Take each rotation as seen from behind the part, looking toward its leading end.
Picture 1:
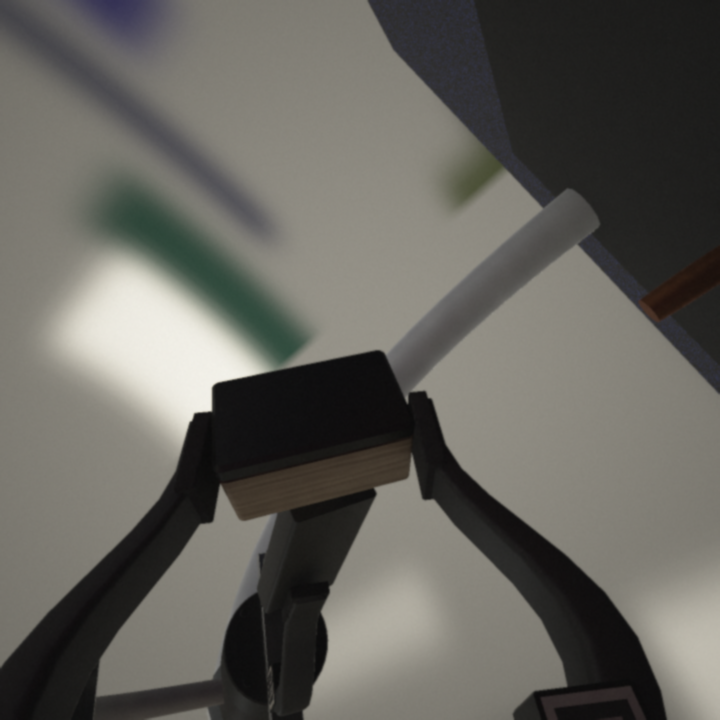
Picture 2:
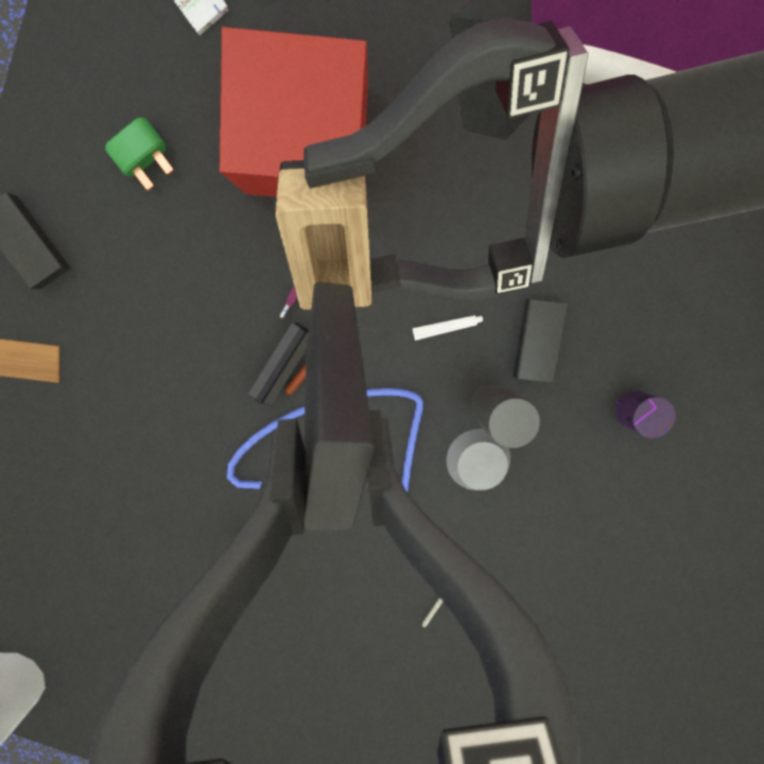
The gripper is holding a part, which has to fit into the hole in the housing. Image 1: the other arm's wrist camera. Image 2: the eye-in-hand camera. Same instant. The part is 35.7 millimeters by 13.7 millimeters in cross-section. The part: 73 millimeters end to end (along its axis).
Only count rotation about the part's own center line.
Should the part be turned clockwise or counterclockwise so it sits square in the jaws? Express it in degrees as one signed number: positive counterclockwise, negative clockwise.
14
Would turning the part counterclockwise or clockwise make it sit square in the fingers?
Counterclockwise
